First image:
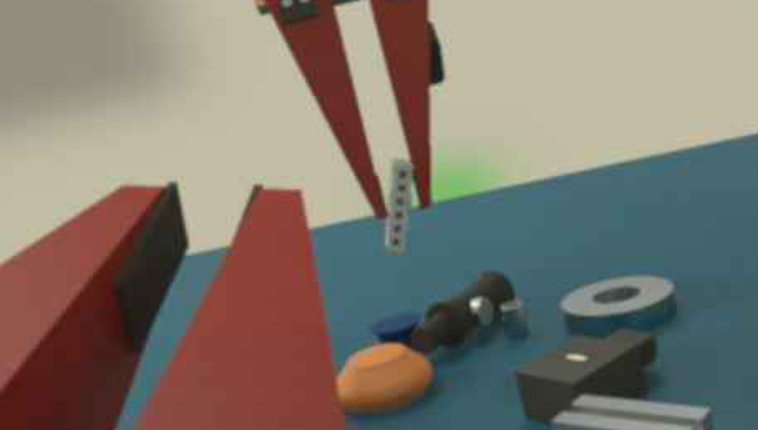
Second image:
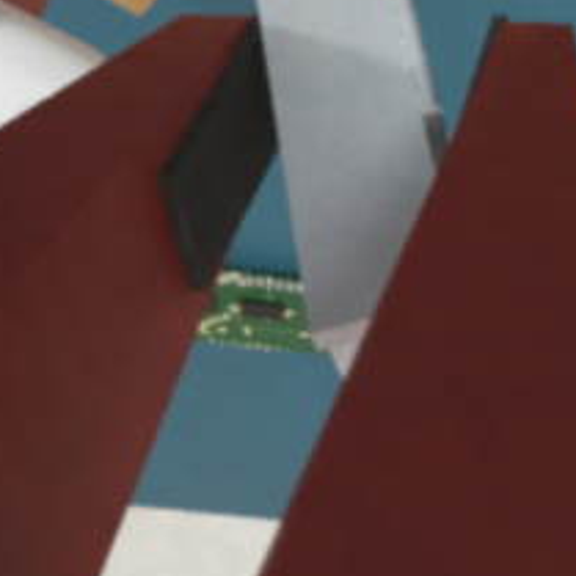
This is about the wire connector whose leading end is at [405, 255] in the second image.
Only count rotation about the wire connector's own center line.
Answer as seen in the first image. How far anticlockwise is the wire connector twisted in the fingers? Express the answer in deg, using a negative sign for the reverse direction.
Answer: -20
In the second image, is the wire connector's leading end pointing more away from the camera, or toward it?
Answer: away
